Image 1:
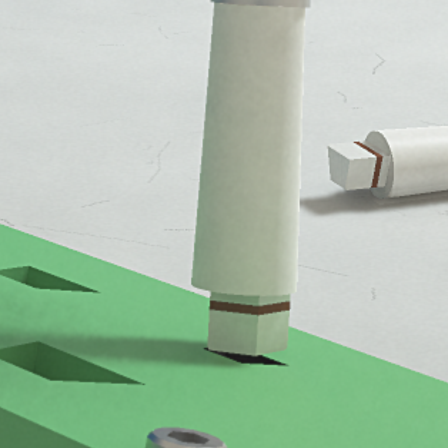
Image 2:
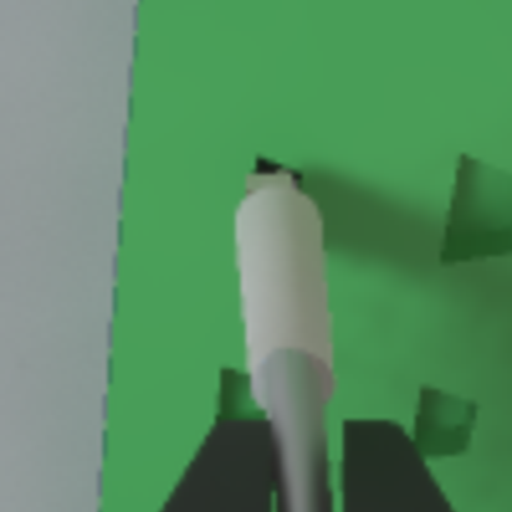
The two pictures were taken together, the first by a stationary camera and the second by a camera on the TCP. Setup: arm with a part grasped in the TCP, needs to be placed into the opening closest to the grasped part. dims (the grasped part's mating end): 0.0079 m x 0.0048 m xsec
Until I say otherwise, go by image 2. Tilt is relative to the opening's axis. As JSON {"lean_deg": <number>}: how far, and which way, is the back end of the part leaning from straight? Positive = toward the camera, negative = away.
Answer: {"lean_deg": -6}

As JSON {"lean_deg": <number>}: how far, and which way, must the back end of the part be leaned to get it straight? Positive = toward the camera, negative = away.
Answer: {"lean_deg": 6}

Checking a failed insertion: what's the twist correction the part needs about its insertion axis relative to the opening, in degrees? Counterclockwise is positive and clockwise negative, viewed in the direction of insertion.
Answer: -23°

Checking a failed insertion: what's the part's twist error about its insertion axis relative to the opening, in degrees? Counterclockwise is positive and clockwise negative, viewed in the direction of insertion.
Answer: 23°

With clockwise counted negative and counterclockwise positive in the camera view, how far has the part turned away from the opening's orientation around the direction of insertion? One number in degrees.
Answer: +23°

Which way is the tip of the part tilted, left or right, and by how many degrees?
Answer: Left, 3 degrees

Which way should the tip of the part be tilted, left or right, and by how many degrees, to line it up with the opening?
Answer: Right, 3 degrees
